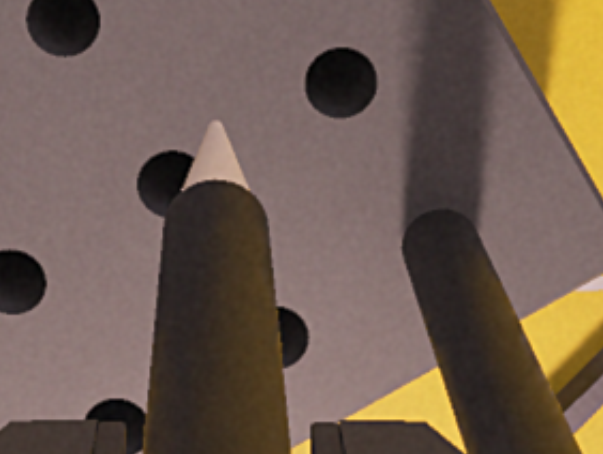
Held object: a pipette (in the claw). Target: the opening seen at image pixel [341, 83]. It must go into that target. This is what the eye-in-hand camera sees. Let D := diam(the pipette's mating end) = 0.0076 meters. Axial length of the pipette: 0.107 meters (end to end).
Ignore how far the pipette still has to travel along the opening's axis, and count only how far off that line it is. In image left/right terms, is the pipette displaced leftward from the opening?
Yes

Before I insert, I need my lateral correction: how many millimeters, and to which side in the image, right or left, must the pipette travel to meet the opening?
13.8 mm, right

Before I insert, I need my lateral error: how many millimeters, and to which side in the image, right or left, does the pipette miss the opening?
13.8 mm, left

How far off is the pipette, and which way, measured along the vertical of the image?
1.6 mm toward the bottom

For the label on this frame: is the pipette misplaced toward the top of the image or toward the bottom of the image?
Bottom

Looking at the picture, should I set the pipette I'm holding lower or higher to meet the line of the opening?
higher
